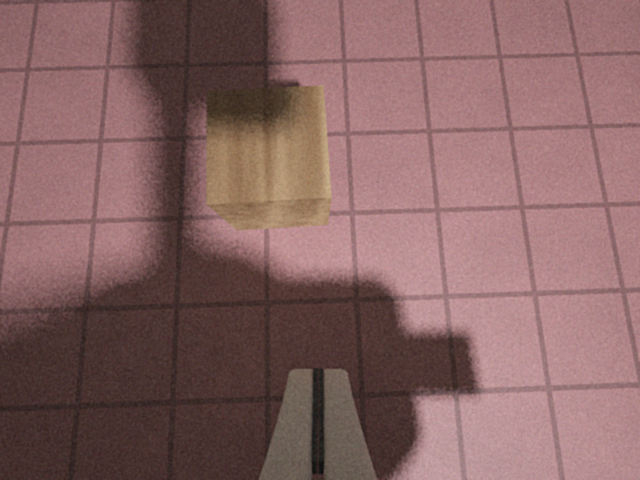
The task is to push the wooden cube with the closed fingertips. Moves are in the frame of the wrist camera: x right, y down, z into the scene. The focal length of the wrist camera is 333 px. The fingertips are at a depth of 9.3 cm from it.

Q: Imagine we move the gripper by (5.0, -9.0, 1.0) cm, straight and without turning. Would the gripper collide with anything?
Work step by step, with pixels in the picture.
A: Path of the gripper's tip: (318, 373) to (479, 69)
Height above the table: 1.8 cm to 2.5 cm
Nothing is in the way.
Answer: No.
